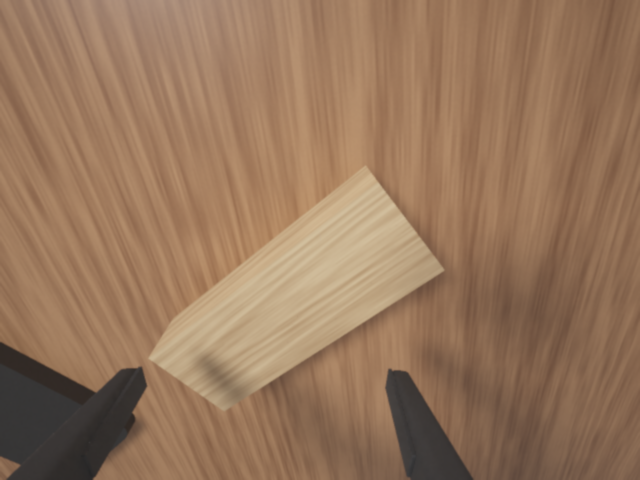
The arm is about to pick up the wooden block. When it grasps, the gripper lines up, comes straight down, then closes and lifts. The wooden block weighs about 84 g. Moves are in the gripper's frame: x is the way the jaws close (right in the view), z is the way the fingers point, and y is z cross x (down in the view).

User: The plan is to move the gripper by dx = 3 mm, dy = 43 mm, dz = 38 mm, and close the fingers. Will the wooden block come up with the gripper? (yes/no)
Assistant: no

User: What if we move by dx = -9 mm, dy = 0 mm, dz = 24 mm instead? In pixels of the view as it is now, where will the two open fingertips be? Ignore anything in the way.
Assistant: (153, 327) and (353, 330)

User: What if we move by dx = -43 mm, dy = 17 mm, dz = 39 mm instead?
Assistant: (100, 333) and (274, 335)

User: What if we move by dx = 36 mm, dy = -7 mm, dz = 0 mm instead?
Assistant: (251, 362) and (494, 364)
